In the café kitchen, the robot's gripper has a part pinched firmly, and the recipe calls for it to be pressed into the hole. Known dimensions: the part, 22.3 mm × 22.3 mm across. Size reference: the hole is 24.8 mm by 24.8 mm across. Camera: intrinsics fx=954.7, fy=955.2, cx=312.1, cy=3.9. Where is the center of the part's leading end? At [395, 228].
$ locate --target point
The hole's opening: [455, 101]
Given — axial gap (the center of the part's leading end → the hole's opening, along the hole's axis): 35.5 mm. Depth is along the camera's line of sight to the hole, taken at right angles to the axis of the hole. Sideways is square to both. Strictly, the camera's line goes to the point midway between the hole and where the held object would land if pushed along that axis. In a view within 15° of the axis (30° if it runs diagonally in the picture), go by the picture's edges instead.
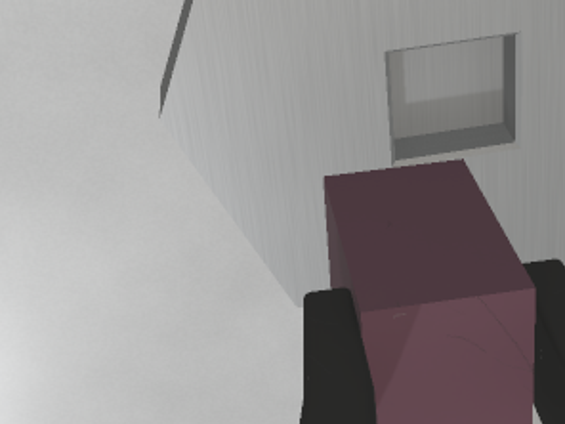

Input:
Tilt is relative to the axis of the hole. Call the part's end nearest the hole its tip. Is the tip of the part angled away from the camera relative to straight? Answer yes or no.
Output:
yes
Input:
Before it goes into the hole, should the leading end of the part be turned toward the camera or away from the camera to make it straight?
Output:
toward
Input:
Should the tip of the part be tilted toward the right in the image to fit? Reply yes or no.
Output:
yes
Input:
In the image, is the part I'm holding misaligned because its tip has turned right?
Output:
No
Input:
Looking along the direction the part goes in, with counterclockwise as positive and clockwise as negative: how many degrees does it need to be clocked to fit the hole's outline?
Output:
2°
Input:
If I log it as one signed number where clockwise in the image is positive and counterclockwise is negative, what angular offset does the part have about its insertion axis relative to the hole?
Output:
2°
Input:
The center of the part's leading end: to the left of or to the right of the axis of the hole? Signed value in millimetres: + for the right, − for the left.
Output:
-18.4
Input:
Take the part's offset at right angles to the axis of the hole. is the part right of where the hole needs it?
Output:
no
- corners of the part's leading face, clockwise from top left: [323, 176], [463, 158], [464, 276], [331, 295]
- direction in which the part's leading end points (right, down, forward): [-0.13, -0.35, 0.93]
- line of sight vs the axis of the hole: 35°
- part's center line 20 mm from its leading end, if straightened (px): [425, 317]
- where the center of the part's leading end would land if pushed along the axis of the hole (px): [357, 113]
